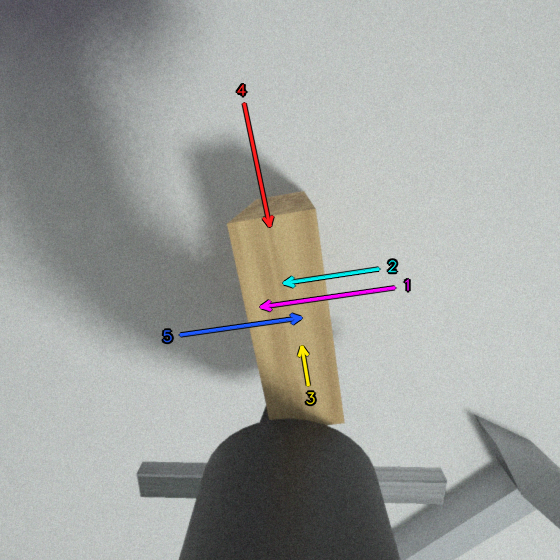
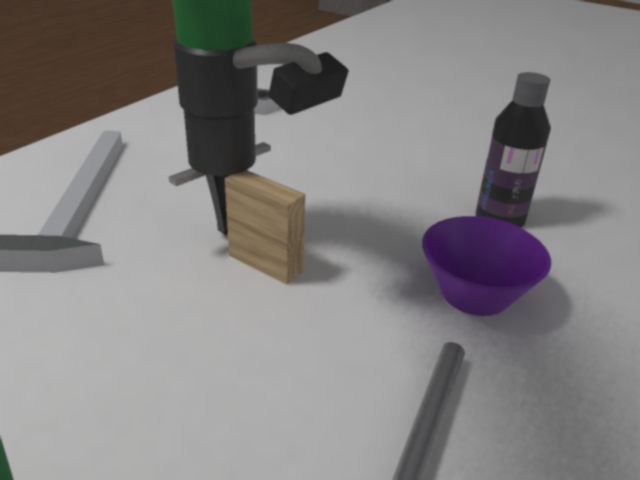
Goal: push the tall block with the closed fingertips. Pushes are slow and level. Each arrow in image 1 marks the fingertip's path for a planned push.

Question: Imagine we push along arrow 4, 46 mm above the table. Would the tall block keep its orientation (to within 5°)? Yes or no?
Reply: Yes
